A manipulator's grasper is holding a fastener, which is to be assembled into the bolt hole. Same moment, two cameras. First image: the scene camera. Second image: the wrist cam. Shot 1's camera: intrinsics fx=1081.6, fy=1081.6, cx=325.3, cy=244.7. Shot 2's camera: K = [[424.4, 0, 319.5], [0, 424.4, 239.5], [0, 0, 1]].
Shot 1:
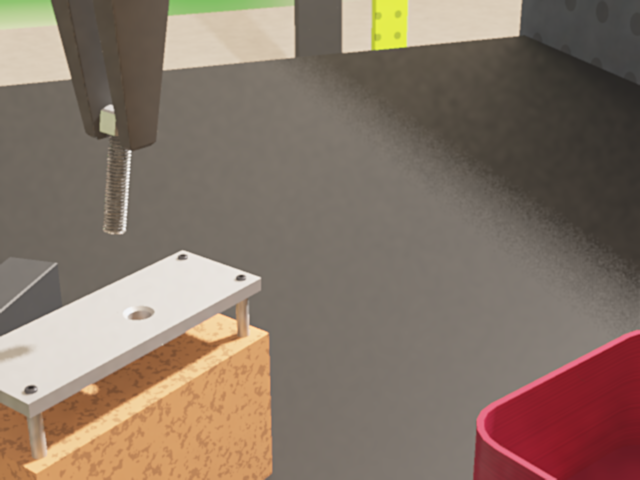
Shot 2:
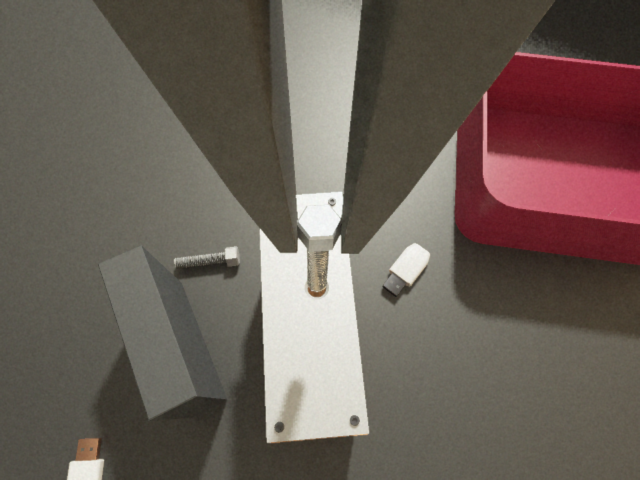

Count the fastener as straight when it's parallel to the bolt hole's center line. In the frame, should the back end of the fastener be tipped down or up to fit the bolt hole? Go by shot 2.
down
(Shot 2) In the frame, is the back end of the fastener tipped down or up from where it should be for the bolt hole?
up
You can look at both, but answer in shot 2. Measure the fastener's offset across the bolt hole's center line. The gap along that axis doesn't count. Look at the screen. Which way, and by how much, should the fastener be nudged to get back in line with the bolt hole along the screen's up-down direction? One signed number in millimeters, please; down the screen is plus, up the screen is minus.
-8.0 mm
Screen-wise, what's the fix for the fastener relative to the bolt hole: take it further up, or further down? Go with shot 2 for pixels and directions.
Take it further up on the screen.
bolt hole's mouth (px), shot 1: [139, 313]
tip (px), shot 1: [114, 230]
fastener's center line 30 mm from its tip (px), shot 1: [119, 148]
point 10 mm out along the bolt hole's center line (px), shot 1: [137, 288]
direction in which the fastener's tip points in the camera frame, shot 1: [-0.12, 0.94, 0.31]
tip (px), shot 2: [317, 282]
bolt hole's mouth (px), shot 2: [316, 287]
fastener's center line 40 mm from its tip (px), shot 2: [319, 227]
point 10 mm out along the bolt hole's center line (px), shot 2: [316, 281]
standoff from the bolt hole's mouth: 36.0 mm
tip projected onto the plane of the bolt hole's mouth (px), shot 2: [317, 304]
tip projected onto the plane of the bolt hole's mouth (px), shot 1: [122, 320]
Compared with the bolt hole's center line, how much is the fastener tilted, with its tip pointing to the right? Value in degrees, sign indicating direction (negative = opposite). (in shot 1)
-8.2
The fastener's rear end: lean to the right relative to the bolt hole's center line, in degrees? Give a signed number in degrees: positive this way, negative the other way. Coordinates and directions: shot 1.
8.2
